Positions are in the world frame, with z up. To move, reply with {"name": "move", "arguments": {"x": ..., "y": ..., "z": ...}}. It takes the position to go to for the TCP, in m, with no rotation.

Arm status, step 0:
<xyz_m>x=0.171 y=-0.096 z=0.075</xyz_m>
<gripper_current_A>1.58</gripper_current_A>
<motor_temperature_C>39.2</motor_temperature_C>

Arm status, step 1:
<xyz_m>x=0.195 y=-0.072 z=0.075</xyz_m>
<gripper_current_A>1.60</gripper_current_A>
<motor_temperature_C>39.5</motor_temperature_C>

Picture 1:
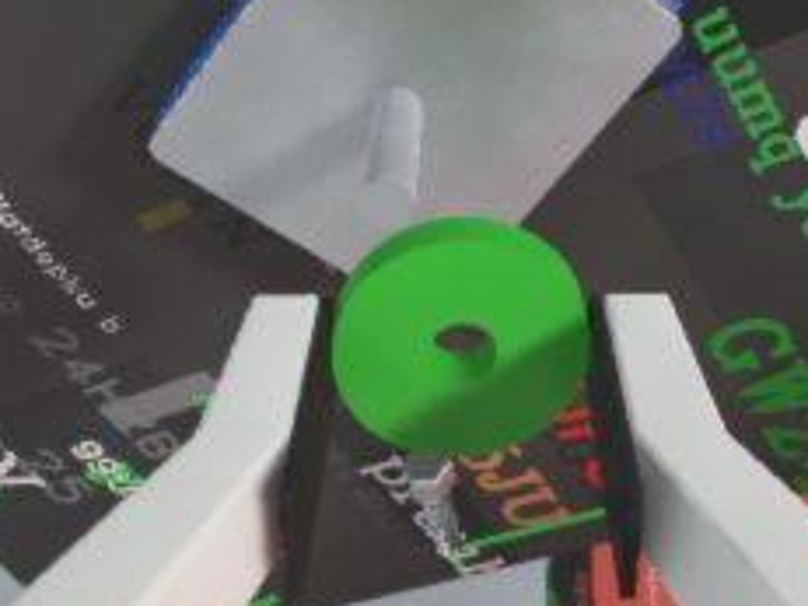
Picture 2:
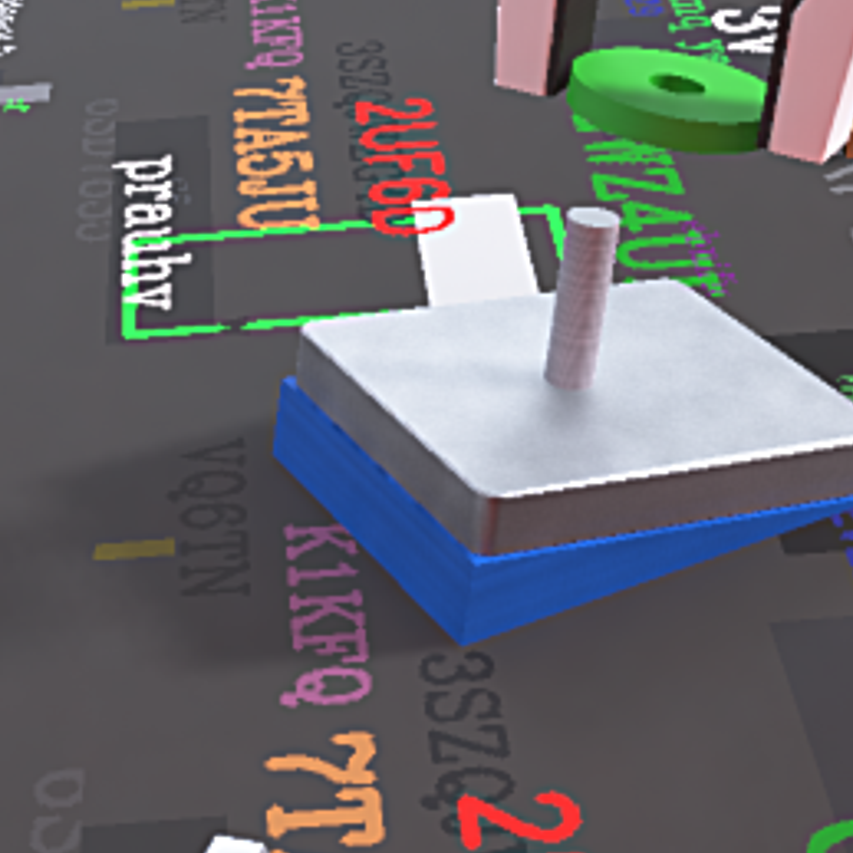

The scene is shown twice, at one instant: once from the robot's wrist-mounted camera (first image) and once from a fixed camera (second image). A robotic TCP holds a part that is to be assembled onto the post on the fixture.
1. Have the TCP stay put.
{"name": "move", "arguments": {"x": 0.195, "y": -0.072, "z": 0.075}}

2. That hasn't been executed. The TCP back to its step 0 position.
{"name": "move", "arguments": {"x": 0.171, "y": -0.096, "z": 0.075}}
